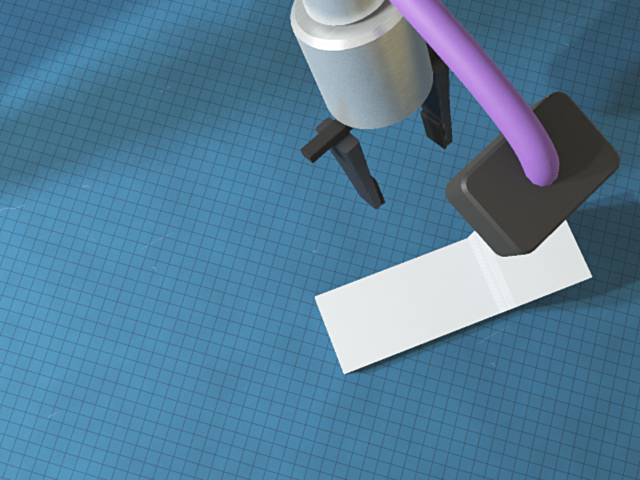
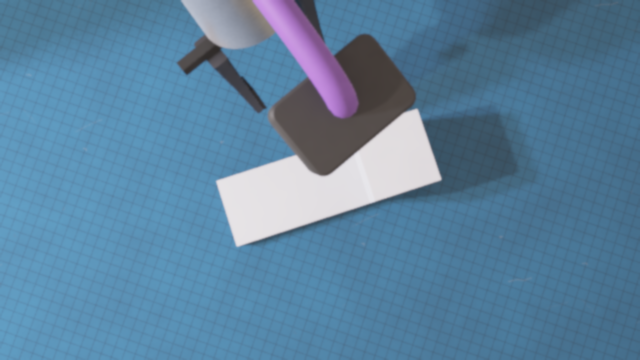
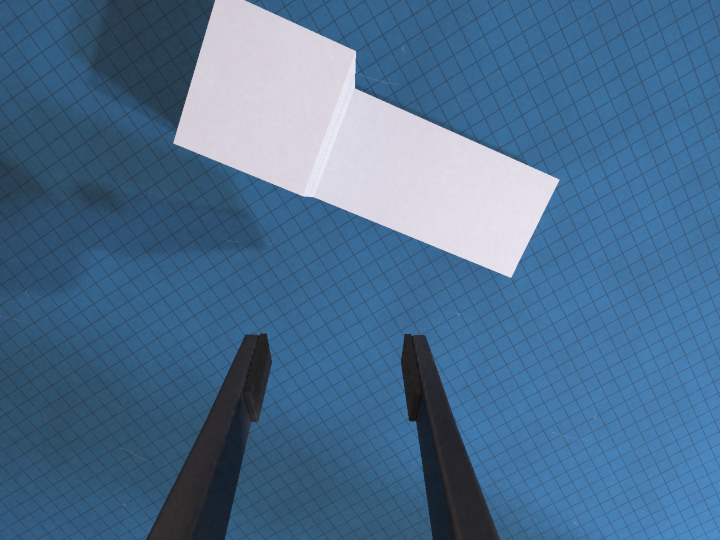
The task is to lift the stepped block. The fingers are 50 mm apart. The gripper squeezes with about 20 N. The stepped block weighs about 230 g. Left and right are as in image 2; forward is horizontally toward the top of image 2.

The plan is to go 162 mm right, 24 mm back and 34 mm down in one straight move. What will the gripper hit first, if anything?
The stepped block
